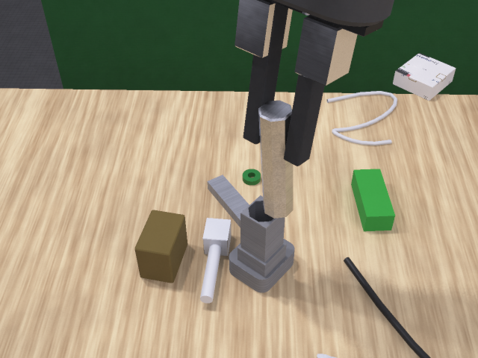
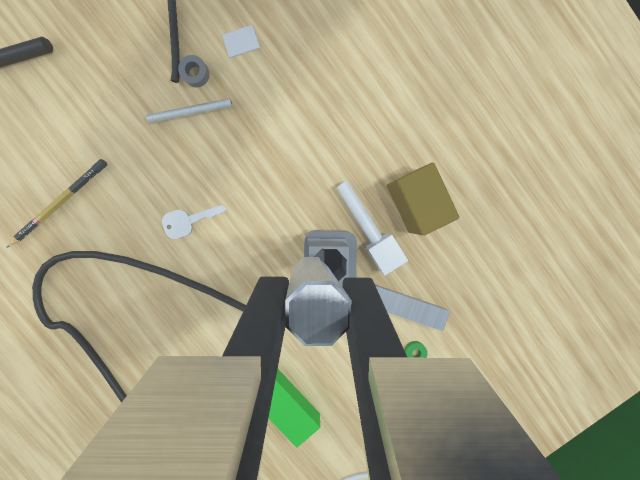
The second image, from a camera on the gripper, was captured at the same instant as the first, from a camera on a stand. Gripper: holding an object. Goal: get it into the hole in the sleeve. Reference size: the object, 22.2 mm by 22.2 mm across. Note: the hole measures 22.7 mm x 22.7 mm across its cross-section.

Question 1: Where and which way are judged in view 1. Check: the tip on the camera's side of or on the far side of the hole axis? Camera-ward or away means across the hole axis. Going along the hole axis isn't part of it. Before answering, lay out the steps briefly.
Tip at (278, 208), hole at (263, 211)
Gap along the axis ≈ 7.5 mm
Pushed straight in, it lands at (277, 214)
Its miss has a component of 3.2 px towards the camera
Scale that way ≈ 0.93 px/mm
Offset = 3.2 / 0.93 = 3.4 mm
Answer: Camera's side
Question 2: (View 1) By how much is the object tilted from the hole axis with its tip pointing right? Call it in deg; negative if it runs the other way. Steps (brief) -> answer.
Tip at (278, 208)
50 mm back along its center line: (276, 161)
If it were straight, that would be at (280, 161)
The difference has a component of 4.1 px left
At about 1.39 px/mm, that's 4.1 / 1.39 = 2.9 mm
Its tail end leans asin(2.9 / 50) = 3° that way, so its tip points right
Answer: 3
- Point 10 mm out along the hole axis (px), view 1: (263, 202)
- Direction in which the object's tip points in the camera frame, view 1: [0.06, 0.72, 0.69]
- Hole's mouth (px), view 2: (328, 266)
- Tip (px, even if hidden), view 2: (310, 274)
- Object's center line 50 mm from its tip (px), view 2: (313, 289)
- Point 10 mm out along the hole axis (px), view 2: (329, 269)
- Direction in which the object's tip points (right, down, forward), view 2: [-0.06, -0.04, 1.00]
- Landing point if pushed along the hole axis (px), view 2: (310, 272)
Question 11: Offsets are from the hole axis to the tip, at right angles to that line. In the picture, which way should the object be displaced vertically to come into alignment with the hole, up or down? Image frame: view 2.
Up
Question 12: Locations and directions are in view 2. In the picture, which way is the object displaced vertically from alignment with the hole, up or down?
Down
